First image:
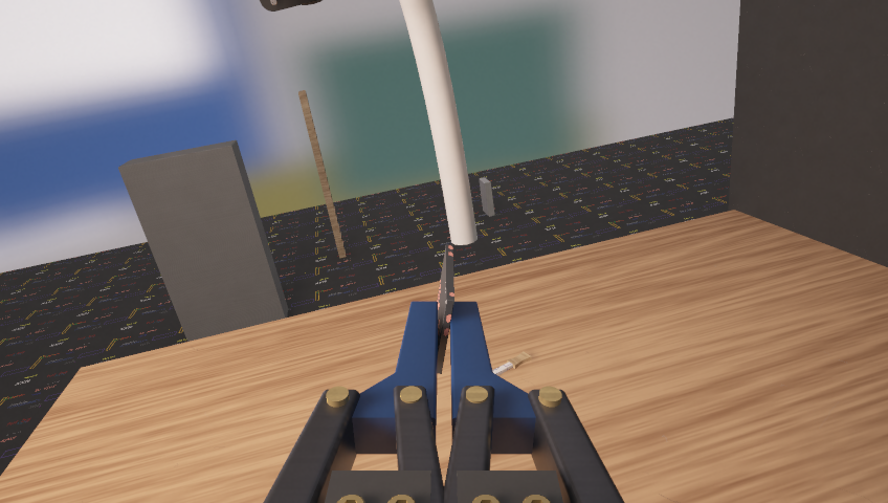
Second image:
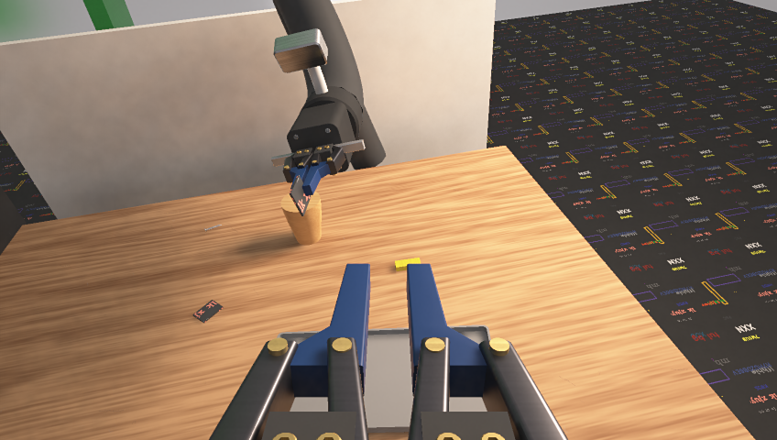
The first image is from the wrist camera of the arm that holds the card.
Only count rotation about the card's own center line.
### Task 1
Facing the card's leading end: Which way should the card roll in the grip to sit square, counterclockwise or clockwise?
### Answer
clockwise
